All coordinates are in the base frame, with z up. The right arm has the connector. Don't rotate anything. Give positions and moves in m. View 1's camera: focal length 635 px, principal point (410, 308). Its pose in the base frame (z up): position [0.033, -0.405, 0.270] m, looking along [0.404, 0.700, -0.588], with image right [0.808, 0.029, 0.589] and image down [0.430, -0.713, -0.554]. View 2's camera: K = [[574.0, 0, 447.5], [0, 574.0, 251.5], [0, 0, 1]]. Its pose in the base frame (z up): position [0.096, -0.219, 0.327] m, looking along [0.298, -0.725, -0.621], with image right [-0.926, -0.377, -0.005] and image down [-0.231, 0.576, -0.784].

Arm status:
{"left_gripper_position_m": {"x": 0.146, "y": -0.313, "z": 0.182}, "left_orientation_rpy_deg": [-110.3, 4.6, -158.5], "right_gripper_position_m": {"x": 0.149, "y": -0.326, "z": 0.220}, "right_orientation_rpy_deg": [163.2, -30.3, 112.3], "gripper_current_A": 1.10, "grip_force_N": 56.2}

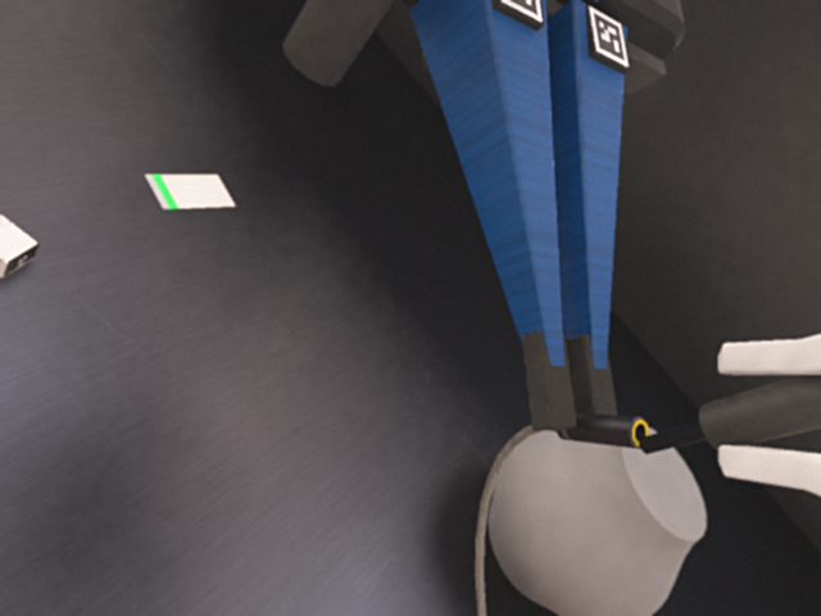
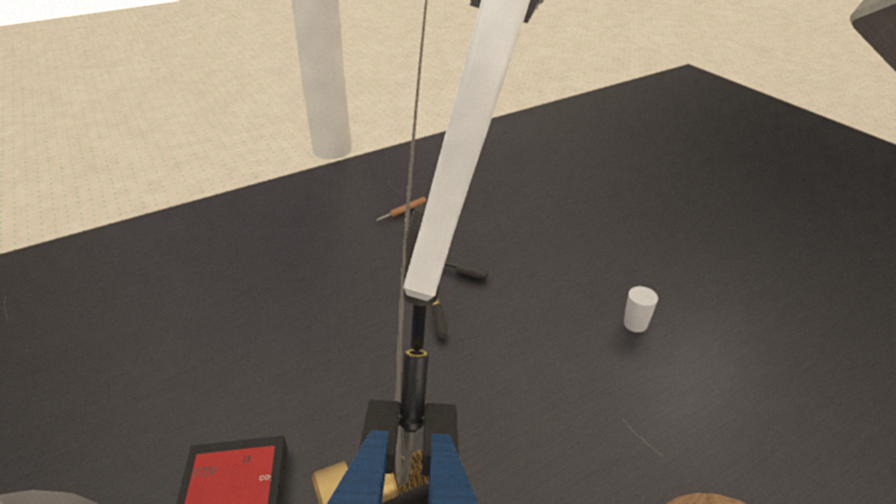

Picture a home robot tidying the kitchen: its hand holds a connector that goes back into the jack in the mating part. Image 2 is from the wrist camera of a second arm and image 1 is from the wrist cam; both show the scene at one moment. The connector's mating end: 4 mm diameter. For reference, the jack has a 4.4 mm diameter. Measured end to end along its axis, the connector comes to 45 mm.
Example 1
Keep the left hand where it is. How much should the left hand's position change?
{"x": 0.000, "y": 0.000, "z": 0.000}

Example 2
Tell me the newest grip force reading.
56.2 N
